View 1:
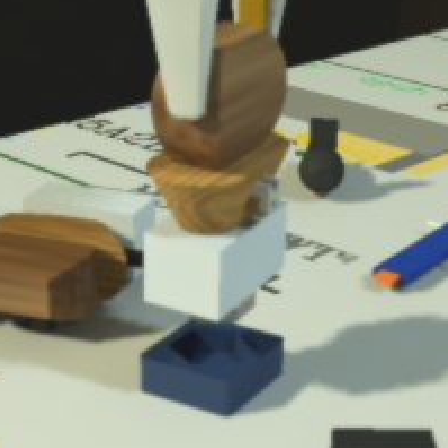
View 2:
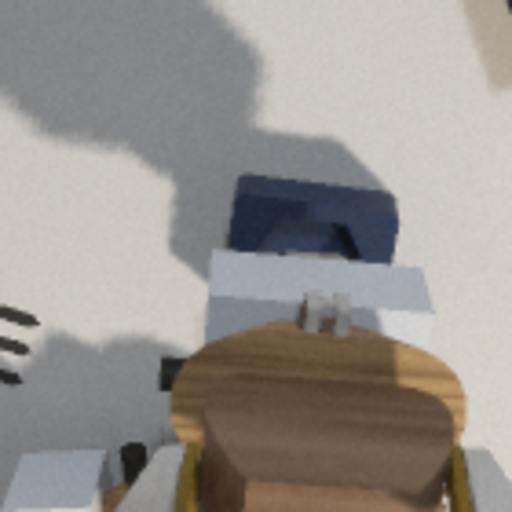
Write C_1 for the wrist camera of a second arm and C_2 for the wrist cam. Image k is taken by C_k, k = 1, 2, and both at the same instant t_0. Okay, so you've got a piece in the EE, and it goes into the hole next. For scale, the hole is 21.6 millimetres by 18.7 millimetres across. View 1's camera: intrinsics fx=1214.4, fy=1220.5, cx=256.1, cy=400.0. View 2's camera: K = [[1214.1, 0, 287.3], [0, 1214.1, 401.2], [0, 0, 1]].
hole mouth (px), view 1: x=213, y=346
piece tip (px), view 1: x=215, y=307
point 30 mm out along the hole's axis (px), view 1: x=215, y=226
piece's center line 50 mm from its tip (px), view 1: x=221, y=94
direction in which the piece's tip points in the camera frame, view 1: [-0.04, 0.86, 0.52]
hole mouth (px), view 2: x=307, y=271
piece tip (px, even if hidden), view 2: x=309, y=296
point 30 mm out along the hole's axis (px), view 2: x=306, y=358
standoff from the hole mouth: 0.0104 m
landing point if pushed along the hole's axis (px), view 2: x=309, y=268
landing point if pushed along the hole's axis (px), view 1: x=214, y=347
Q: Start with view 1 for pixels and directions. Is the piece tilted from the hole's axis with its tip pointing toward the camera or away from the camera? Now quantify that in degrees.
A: away, 2.6°
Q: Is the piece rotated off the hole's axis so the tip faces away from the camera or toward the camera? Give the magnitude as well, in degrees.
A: away, 2.6°
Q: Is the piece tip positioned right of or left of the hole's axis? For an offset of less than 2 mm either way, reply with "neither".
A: neither
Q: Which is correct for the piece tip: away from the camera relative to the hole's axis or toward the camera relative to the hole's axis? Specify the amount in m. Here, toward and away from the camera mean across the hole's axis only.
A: toward, 0.0005 m
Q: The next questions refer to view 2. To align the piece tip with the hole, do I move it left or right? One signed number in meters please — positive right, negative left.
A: -0.0004
